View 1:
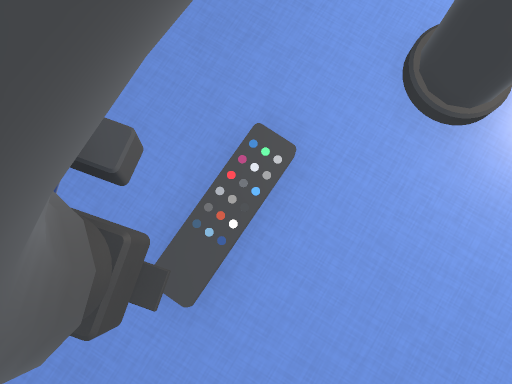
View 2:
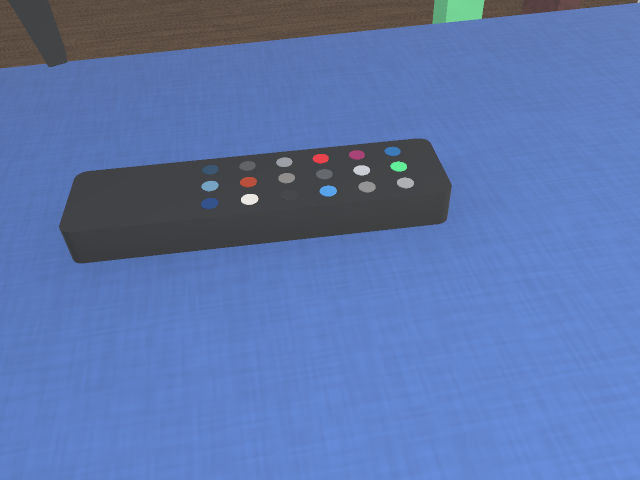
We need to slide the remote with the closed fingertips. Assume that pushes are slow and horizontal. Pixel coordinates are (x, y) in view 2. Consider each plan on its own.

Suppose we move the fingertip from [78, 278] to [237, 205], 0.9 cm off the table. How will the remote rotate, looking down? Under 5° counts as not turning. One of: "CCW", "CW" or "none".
CW

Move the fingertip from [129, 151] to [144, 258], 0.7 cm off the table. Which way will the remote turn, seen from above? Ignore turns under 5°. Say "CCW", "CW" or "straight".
CCW

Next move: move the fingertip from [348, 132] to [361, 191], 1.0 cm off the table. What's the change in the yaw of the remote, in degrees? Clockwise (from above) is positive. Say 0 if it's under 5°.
22

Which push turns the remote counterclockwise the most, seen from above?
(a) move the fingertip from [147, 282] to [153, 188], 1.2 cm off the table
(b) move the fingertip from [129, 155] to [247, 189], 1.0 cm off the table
(b)

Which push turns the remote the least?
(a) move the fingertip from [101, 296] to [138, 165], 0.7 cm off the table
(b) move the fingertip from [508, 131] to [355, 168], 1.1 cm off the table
(b)

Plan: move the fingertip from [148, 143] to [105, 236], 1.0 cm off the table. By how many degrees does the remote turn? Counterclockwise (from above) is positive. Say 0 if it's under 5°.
27

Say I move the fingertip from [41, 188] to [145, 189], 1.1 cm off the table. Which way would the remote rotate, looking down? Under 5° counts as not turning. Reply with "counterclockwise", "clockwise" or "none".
none

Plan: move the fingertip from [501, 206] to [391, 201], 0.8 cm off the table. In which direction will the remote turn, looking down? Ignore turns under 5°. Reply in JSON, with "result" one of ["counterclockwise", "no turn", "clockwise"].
{"result": "no turn"}

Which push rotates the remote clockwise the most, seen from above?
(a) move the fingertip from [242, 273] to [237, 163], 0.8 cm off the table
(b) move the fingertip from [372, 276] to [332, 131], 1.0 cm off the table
(a)
